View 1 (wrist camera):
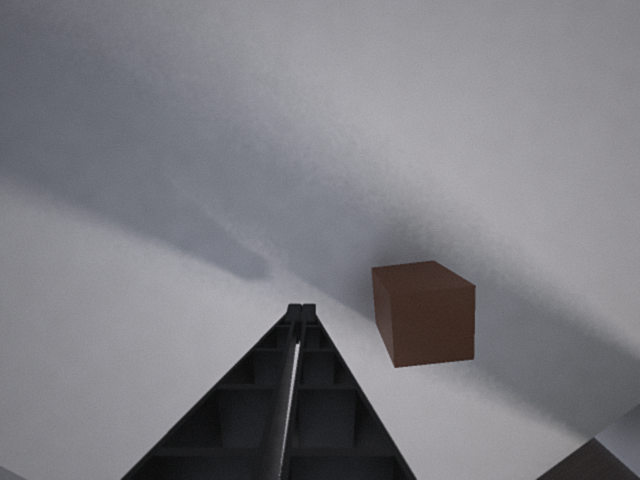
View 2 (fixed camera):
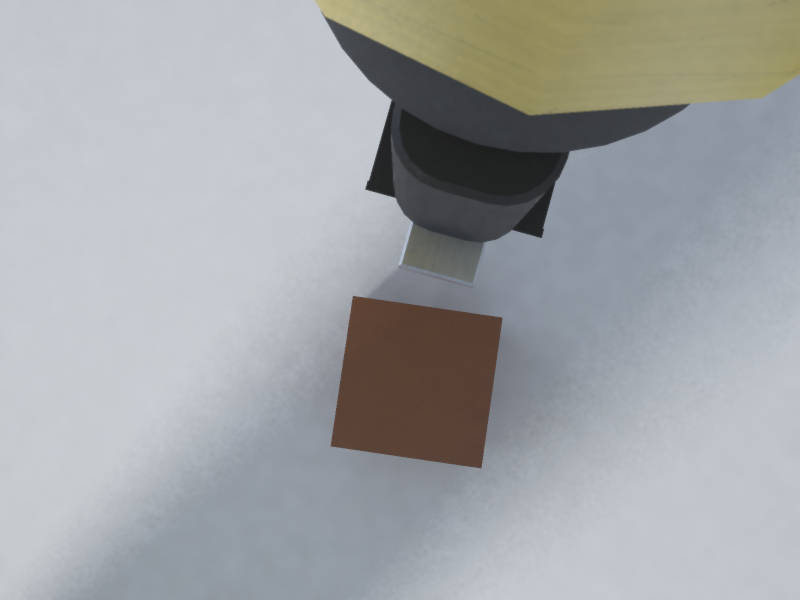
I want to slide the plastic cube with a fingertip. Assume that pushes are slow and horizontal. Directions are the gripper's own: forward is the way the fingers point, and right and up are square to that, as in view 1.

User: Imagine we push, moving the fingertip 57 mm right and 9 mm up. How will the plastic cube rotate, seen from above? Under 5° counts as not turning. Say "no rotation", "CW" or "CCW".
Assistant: CW

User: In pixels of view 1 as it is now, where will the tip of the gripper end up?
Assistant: (396, 300)

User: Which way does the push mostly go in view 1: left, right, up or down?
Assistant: right

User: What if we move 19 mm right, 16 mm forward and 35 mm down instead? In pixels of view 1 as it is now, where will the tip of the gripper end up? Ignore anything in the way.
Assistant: (331, 346)

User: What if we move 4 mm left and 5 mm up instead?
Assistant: (295, 306)

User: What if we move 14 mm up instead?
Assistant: (301, 293)
